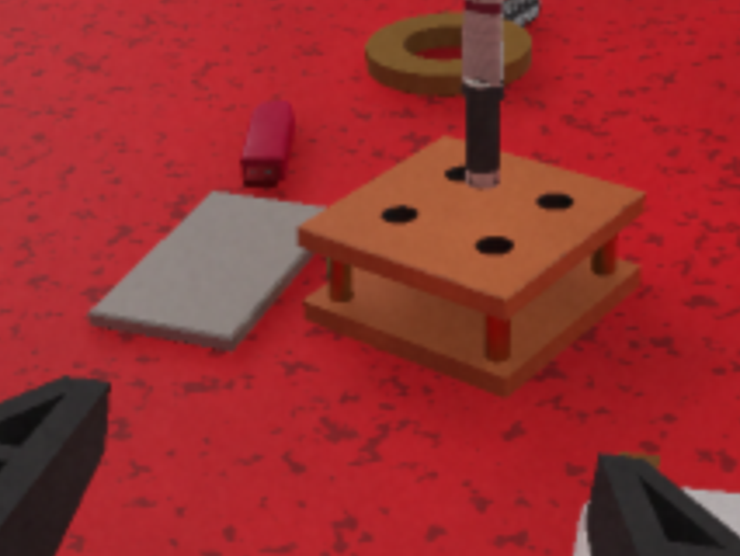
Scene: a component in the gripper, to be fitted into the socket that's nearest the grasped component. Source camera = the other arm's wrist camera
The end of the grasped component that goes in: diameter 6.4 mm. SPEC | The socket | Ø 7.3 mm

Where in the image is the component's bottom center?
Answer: [482, 182]

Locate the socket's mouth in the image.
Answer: [494, 245]

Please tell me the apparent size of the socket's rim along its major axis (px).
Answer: 39

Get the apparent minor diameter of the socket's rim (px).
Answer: 19

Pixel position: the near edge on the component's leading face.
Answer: [482, 189]

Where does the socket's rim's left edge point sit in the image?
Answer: [474, 245]

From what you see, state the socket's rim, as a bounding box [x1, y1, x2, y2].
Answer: [474, 235, 514, 255]

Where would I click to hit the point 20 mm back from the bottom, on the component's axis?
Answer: [482, 78]

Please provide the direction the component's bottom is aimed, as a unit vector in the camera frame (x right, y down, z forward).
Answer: [0.05, 0.85, 0.52]

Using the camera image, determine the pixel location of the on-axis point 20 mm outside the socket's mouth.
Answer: [494, 147]

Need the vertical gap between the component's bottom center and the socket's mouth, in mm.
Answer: 12

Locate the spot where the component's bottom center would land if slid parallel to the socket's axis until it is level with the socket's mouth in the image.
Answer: [483, 238]

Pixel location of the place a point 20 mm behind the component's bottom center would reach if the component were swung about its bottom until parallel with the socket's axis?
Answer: [482, 80]

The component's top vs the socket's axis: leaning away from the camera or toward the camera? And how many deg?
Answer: 2° away

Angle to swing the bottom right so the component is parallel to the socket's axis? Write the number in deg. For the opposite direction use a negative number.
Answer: 0
